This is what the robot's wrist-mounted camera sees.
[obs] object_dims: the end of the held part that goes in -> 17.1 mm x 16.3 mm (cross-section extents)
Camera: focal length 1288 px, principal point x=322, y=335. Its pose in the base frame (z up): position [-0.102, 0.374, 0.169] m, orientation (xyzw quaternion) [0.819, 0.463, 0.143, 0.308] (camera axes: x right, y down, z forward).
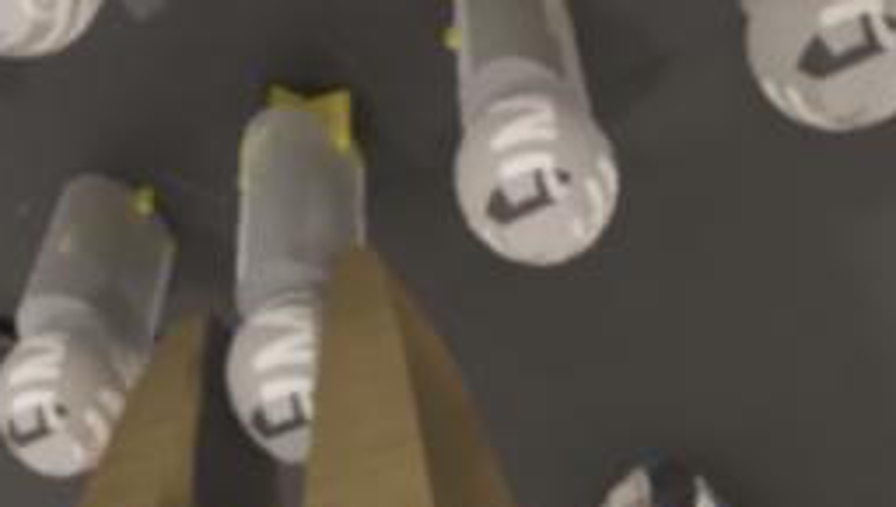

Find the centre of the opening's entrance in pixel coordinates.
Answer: x=302, y=131
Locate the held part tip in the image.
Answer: x=304, y=127
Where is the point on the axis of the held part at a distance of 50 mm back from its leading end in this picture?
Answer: x=302, y=399
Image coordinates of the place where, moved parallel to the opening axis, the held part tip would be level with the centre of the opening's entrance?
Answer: x=305, y=123
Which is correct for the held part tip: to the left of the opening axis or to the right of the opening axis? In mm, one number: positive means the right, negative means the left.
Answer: 0.2
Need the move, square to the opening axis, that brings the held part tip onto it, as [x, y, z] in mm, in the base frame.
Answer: [1.0, -1.1, 0.0]
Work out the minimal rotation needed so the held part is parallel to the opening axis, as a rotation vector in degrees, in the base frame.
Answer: [-1, -8, 0]
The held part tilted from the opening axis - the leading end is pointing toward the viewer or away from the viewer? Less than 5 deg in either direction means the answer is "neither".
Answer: toward
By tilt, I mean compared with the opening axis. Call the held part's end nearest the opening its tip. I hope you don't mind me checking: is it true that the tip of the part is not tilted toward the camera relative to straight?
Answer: No
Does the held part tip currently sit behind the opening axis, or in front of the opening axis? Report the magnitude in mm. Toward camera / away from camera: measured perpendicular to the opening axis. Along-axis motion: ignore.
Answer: in front, 1.5 mm
